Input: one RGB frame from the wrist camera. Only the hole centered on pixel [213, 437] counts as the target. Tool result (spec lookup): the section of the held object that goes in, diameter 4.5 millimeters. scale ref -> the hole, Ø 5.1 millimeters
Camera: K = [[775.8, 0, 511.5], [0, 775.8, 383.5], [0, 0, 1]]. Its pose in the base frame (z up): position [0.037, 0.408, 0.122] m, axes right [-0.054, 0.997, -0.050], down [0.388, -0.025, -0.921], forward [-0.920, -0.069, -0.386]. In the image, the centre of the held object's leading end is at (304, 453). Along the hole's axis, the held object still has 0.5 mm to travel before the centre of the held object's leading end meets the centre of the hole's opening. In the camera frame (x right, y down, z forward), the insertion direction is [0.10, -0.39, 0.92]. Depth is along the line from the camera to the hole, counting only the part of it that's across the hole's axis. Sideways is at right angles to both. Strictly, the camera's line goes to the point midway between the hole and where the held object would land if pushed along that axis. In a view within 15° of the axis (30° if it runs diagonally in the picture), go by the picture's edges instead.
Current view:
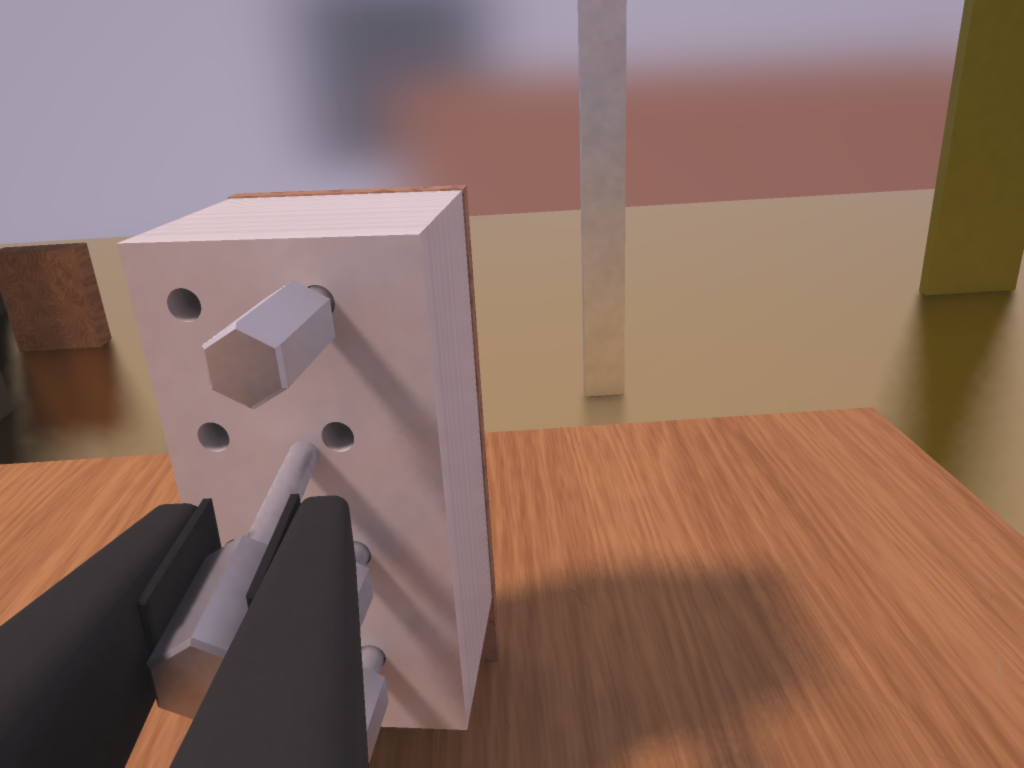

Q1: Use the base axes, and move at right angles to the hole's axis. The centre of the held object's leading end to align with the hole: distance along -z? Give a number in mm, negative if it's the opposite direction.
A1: -3

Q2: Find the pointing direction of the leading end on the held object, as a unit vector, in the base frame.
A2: [-0.99, -0.10, -0.02]

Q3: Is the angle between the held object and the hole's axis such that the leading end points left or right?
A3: left

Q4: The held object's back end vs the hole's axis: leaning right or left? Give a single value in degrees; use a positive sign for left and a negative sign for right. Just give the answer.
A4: -5

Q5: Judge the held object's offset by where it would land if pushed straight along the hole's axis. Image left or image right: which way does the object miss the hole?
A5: Image right

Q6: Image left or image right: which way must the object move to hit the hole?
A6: Image left

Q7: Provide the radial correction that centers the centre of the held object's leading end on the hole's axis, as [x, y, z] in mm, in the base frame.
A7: [-0.6, -14.4, 2.7]

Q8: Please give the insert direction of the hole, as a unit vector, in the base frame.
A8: [-1.00, 0.04, 0.00]

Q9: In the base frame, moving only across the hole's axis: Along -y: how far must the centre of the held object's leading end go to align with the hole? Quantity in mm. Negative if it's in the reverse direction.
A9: 14

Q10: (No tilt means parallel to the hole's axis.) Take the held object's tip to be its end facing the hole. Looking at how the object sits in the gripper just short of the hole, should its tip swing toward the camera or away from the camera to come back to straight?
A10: Its tip should swing 7° toward the camera.

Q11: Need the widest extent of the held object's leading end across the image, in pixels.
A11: 30 px

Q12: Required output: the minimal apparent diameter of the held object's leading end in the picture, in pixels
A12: 26 px

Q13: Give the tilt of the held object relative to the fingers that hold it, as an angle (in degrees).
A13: 0 degrees

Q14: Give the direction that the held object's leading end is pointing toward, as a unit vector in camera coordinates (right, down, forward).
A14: [-0.05, -0.36, 0.93]

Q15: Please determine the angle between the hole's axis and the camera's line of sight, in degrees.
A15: 37 degrees

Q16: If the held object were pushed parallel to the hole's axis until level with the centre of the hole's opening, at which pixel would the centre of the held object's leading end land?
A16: (305, 452)
